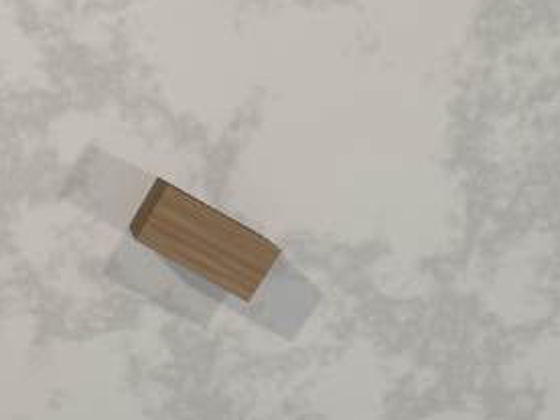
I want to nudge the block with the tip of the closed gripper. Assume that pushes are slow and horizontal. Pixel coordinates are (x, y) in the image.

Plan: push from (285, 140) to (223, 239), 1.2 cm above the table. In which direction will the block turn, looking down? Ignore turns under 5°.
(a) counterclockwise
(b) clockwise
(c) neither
b
